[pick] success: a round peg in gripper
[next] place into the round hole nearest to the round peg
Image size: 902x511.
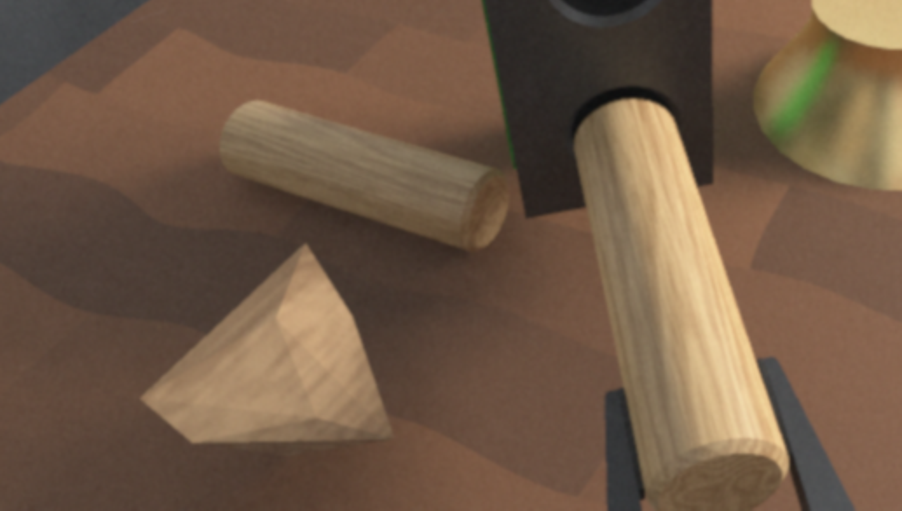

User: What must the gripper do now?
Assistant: It's lined up and straight, so slide it straight in.

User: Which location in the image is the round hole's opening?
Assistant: [623, 132]

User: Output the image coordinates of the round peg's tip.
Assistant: [624, 135]

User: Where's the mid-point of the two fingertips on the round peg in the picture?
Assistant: [690, 379]

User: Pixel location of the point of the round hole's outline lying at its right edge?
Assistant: [673, 117]

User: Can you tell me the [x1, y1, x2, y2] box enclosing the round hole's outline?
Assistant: [572, 91, 674, 170]

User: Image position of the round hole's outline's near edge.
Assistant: [612, 93]

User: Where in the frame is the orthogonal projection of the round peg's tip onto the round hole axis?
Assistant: [624, 135]

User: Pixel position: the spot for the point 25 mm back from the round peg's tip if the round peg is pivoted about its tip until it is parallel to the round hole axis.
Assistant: [641, 195]
